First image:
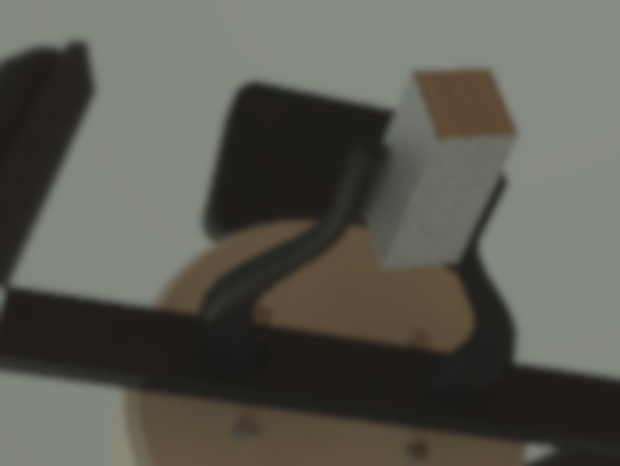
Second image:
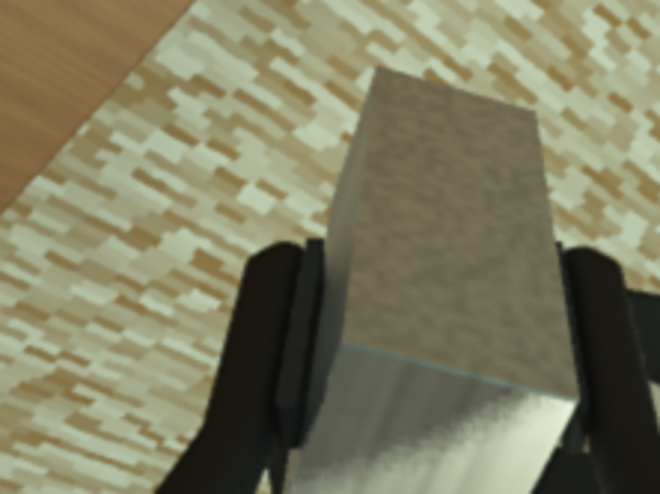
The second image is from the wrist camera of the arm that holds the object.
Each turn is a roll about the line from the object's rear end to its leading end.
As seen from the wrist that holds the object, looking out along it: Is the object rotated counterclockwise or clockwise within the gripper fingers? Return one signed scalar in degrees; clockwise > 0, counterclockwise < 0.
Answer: +17
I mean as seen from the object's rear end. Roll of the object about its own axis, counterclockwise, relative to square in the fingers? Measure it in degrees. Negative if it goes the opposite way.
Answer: -17
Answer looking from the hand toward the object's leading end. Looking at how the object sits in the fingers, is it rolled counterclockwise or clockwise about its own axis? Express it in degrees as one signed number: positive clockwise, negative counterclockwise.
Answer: +17
